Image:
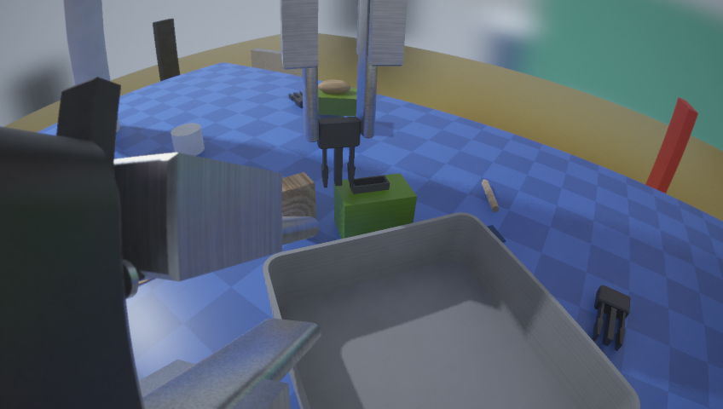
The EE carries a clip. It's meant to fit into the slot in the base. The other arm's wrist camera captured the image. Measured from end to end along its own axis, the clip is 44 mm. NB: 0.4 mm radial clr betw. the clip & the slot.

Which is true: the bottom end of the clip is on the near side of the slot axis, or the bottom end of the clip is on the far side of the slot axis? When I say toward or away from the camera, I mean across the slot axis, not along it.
near side
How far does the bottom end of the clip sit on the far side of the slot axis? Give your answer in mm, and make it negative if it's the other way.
-5
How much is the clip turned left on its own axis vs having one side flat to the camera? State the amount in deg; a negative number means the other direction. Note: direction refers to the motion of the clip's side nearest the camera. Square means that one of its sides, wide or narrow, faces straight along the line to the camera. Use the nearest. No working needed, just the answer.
-11.1
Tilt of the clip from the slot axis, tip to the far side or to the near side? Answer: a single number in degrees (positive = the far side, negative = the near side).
2.0
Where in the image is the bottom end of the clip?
(337, 183)
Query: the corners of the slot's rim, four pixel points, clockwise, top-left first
(352, 180), (383, 176), (387, 182), (355, 186)
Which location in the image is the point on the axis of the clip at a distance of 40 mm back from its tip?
(338, 126)
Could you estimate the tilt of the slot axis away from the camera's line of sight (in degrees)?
58.5°
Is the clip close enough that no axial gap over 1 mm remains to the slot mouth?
yes
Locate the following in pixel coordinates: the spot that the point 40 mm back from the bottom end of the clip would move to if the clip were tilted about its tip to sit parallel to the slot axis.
(338, 125)
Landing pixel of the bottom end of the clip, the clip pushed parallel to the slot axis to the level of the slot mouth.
(337, 183)
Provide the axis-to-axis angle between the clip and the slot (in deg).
2.1°
